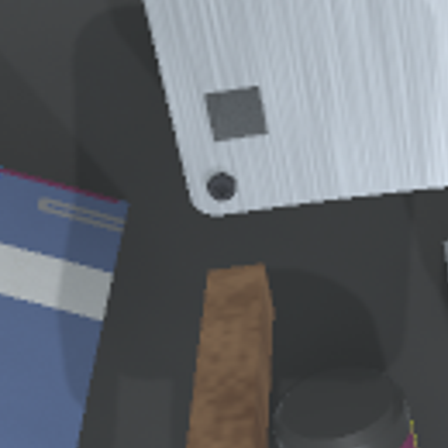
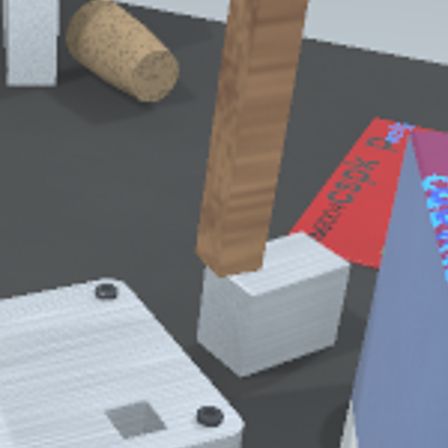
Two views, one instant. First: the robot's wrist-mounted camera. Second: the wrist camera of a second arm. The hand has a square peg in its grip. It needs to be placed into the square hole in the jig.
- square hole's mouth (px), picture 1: (236,114)
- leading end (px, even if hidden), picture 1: (241,288)
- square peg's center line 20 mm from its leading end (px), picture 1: (234,370)
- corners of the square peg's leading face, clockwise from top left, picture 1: (212,271), (261,265), (269,305), (222,311)
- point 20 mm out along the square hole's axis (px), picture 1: (230,170)
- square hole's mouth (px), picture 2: (135,419)
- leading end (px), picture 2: (227,263)
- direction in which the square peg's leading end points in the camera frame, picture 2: [-0.02, 0.80, 0.60]
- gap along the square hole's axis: 30 mm
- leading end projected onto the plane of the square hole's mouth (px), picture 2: (208,404)
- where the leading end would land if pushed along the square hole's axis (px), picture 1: (248,192)

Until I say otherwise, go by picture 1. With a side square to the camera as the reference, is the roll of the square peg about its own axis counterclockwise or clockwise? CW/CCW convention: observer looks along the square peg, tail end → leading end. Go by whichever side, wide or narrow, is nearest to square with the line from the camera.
counterclockwise

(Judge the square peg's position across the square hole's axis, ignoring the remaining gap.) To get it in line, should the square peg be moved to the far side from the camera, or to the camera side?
To the camera side, 14 mm.

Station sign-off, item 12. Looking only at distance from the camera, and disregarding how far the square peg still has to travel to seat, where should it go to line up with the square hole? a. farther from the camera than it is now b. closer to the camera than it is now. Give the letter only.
b
